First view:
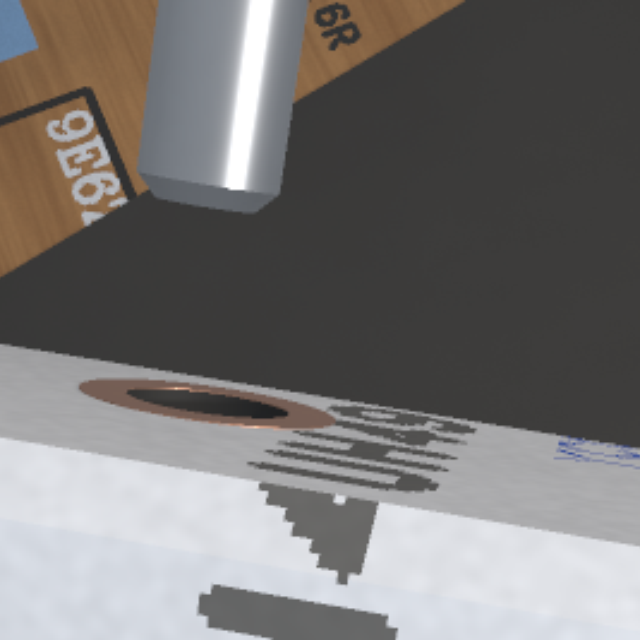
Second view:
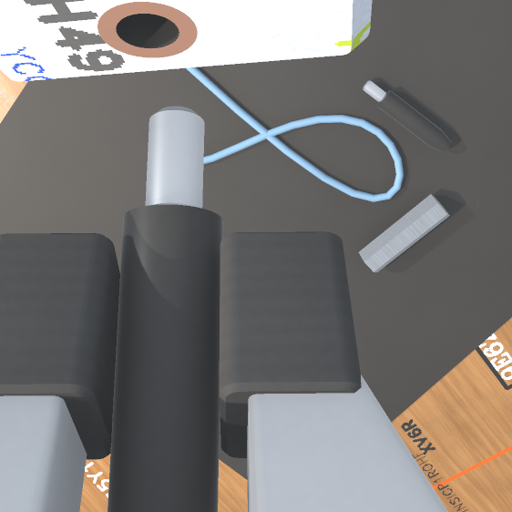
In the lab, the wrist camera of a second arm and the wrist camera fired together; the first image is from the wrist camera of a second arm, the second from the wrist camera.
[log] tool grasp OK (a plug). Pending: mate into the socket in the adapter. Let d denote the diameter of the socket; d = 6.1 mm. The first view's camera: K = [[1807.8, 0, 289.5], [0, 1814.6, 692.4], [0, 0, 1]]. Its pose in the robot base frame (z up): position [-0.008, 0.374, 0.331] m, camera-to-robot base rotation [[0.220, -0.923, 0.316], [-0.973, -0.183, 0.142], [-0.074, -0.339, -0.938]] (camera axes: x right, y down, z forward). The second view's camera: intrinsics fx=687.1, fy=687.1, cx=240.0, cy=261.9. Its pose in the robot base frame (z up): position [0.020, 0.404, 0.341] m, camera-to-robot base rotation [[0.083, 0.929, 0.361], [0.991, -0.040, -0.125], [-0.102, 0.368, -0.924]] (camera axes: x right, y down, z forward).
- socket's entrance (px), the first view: (207, 403)
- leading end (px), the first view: (205, 204)
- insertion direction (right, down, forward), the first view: [-0.14, 0.95, 0.28]
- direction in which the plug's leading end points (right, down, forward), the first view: [-0.16, 0.94, 0.29]
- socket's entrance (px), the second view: (147, 31)
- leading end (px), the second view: (177, 114)
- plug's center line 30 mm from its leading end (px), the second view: (166, 422)
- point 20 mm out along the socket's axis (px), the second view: (142, 230)
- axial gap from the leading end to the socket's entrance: 6.8 mm
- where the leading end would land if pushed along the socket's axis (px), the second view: (178, 53)
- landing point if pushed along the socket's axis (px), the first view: (183, 383)
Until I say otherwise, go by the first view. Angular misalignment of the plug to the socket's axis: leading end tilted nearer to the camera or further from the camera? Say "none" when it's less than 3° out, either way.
none
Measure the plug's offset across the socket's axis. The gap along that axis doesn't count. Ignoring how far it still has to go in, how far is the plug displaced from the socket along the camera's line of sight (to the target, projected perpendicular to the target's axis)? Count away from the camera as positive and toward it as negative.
+4.7 mm
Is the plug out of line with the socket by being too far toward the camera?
No
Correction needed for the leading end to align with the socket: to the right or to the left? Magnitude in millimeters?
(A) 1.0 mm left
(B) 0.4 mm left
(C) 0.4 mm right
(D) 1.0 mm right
D
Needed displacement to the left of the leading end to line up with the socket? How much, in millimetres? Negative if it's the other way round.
-1.0
